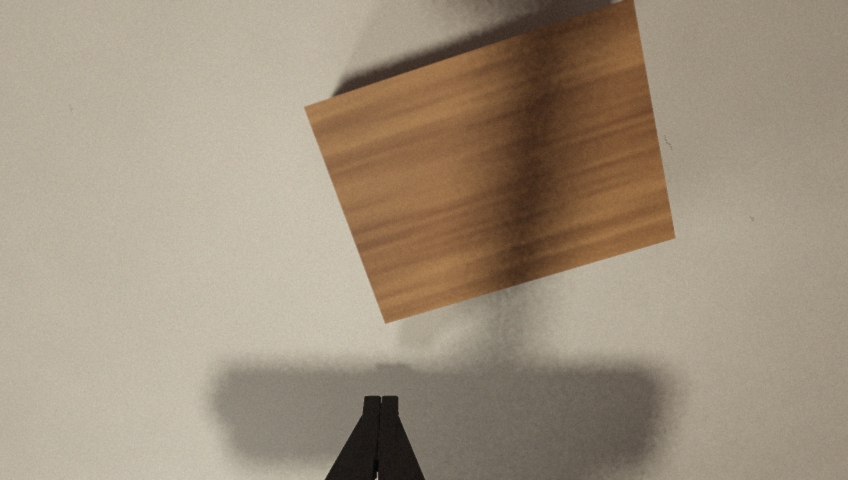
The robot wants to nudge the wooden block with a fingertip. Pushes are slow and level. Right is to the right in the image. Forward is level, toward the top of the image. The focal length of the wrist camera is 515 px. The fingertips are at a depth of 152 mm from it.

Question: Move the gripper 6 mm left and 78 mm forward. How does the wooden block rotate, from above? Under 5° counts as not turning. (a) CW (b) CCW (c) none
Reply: a

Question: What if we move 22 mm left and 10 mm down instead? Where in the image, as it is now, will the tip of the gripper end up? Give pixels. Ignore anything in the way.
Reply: (314, 385)

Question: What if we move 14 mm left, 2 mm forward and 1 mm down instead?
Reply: (334, 397)

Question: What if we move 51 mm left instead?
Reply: (207, 406)
